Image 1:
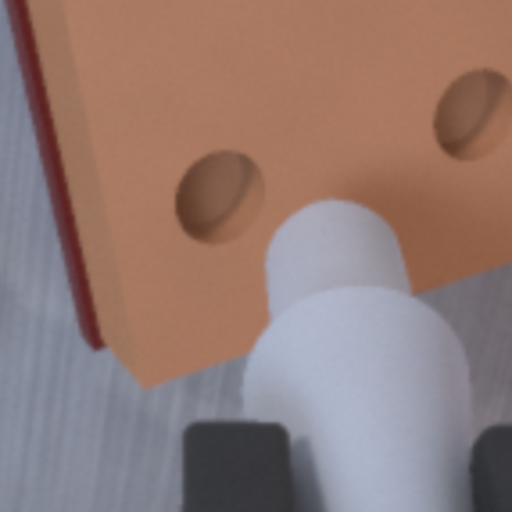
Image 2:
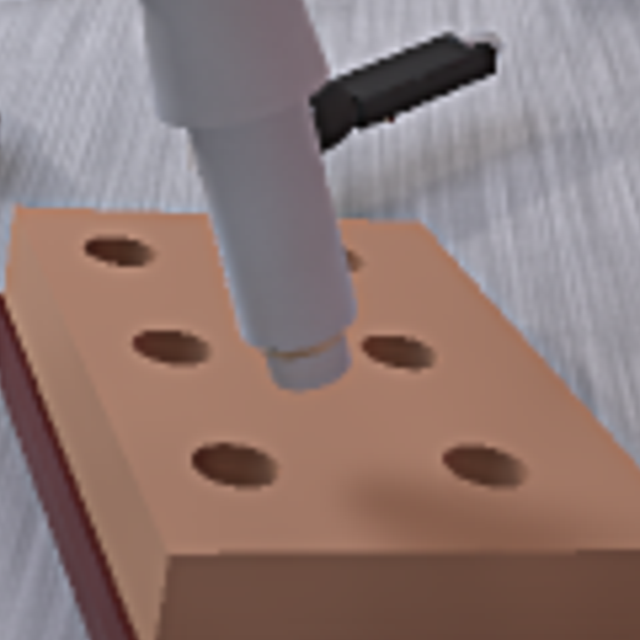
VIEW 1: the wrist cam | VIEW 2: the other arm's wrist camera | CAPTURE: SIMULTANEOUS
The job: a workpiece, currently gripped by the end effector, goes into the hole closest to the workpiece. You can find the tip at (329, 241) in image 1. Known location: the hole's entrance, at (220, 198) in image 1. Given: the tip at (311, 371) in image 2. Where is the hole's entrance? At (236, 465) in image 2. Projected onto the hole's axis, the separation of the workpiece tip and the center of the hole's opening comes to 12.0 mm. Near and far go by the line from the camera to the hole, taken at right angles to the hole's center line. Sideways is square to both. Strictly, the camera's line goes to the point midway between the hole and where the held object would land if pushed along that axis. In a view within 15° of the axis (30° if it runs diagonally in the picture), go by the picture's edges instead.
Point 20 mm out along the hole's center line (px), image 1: (306, 270)
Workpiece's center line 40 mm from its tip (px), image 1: (365, 442)
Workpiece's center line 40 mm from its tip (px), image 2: (221, 10)
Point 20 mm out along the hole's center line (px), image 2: (264, 290)
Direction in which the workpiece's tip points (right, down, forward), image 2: [0.24, 0.91, 0.34]
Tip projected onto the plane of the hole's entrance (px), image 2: (294, 474)
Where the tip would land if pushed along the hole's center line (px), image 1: (276, 199)

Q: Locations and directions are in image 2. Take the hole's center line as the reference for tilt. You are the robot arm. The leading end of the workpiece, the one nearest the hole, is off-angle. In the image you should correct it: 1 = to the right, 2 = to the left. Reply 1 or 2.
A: 2

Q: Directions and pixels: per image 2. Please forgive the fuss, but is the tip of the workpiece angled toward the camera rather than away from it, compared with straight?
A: No

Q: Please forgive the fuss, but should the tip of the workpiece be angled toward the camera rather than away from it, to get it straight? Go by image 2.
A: Yes

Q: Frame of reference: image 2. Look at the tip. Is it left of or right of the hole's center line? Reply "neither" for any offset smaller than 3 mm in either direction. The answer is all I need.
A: Right

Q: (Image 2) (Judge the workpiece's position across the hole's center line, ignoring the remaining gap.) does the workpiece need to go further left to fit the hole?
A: yes
